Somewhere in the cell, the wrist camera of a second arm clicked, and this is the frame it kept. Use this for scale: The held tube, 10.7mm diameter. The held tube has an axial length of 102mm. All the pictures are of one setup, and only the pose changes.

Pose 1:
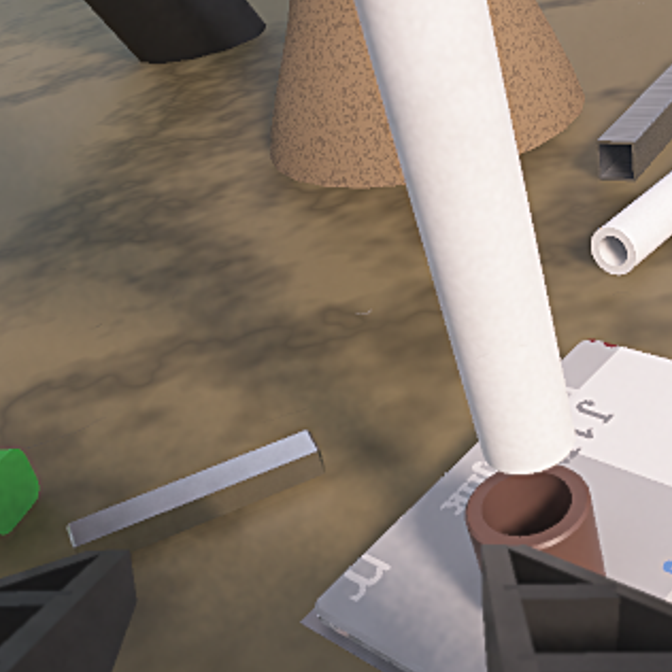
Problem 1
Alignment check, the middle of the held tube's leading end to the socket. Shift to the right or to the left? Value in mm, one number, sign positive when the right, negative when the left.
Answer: -2

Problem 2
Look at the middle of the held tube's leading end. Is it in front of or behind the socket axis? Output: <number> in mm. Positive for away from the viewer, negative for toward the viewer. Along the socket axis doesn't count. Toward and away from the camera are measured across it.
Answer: -2
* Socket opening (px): x=526, y=503

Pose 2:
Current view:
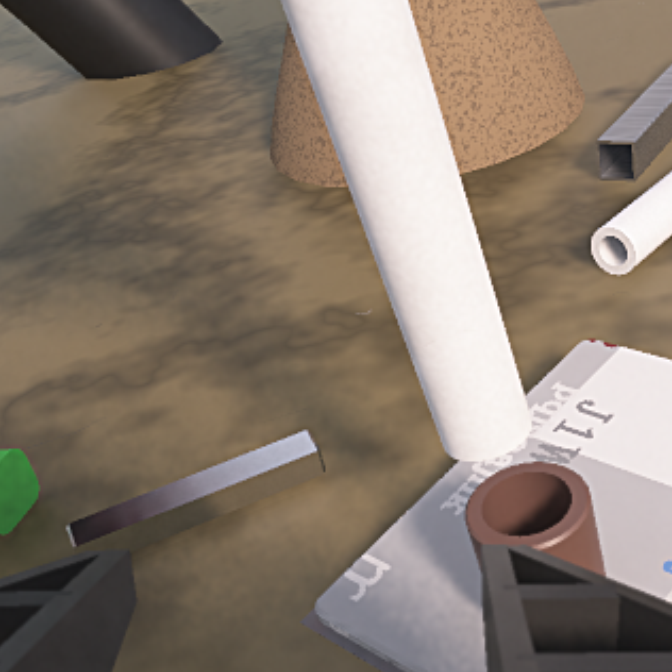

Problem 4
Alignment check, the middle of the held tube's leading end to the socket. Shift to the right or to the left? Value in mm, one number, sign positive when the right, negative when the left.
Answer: 2

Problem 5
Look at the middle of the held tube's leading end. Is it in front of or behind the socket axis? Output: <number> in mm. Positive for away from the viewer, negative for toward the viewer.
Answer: 2
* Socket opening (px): x=526, y=503
